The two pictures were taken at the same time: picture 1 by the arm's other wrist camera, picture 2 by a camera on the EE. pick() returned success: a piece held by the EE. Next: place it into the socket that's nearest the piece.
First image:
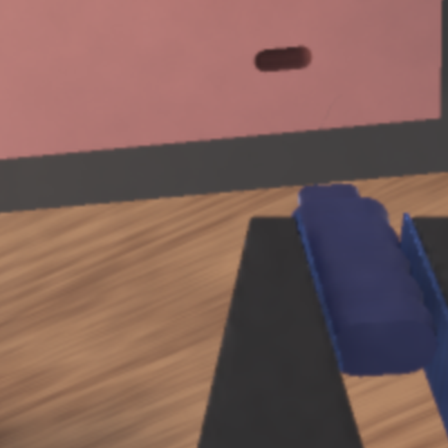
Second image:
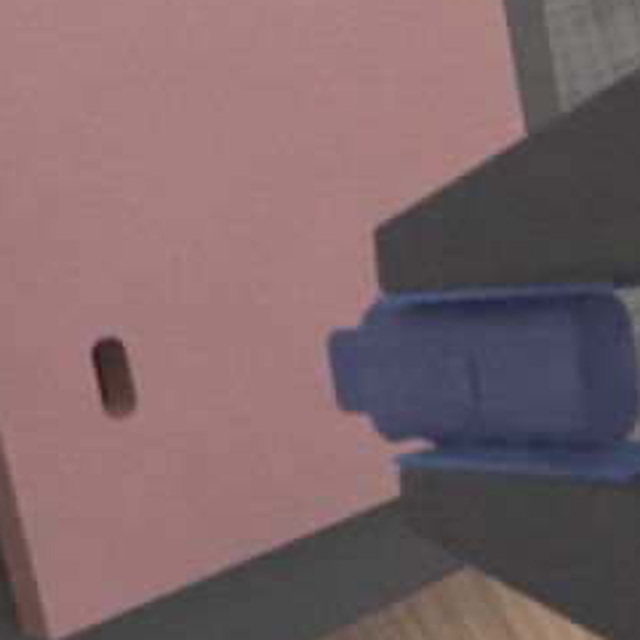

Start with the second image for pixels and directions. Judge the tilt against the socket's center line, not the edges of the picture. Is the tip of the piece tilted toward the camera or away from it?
toward

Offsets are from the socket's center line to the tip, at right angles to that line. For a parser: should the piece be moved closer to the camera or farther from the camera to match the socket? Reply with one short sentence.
It should be moved closer to the camera.

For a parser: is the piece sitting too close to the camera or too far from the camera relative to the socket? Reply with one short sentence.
It is too far from the camera.

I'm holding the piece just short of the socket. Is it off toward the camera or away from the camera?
It's off away from the camera.

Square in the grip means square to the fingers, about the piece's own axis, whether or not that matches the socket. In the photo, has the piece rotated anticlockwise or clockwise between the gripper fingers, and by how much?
It has rotated 4° anticlockwise between the fingers.

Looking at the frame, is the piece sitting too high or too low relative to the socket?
Too high

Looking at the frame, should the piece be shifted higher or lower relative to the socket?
Lower
